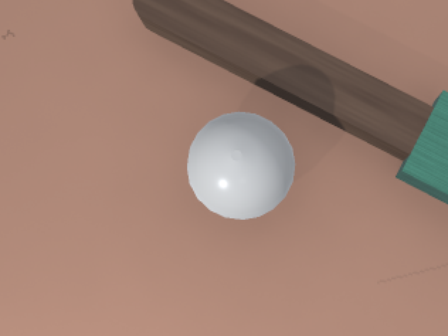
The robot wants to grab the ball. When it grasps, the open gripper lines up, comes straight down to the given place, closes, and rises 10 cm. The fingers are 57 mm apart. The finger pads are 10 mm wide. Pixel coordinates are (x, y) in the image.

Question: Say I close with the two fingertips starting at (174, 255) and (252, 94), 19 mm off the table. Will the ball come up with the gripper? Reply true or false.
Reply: true
